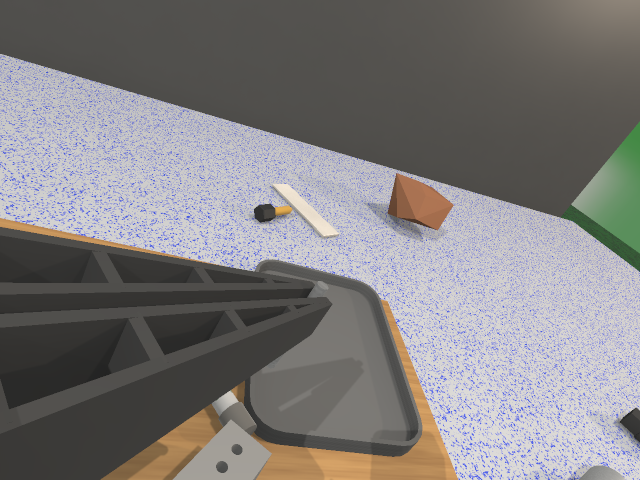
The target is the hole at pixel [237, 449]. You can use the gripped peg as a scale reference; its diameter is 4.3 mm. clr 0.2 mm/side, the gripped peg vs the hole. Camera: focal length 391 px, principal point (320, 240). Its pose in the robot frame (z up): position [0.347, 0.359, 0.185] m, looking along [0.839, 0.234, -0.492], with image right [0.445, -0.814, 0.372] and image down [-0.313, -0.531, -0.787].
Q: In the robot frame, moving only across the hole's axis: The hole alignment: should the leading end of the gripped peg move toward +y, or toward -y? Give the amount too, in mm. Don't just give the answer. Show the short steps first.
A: Move to the right ≈ 4.9 mm, along [0.19, -0.98, -0.03]
Move further from the camera ≈ -1.3 mm, along [0.97, 0.19, -0.14]
y: 4.9 × -0.98 + -1.3 × 0.19 = -5.0 mm
So: -y, 5.0 mm
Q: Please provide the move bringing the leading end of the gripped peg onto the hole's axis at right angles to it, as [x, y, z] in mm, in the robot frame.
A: [-0.3, -5.0, 0.0]
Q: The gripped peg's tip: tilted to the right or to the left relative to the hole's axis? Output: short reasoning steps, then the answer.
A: Tip at (268, 366)
30 mm back along its center line: (307, 308)
If it were straight, that would be at (302, 304)
The difference has a component of 6.2 px to the right
At about 2.91 px/mm, that's 6.2 / 2.91 = 2.1 mm
Its rear end leans asin(2.1 / 30) = 4° that way, so its tip points to the left
So: left
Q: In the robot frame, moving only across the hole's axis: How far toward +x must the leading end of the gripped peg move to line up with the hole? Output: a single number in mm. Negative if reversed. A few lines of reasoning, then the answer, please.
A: Move to the right ≈ 4.9 mm, along [0.19, -0.98, -0.03]
Move further from the camera ≈ -1.3 mm, along [0.97, 0.19, -0.14]
x: 4.9 × 0.19 + -1.3 × 0.97 = -0.3 mm
So: -0.3
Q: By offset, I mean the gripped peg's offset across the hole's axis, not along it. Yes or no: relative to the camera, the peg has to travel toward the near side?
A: Yes
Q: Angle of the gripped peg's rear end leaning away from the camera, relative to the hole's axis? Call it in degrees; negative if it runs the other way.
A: -1
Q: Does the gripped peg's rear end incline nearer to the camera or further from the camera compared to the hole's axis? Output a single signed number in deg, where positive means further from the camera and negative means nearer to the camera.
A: -1
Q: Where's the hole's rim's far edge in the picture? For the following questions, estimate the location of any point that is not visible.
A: (239, 444)
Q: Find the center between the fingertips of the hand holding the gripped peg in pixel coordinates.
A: (311, 308)
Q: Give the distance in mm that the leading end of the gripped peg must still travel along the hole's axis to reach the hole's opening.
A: 43.7 mm
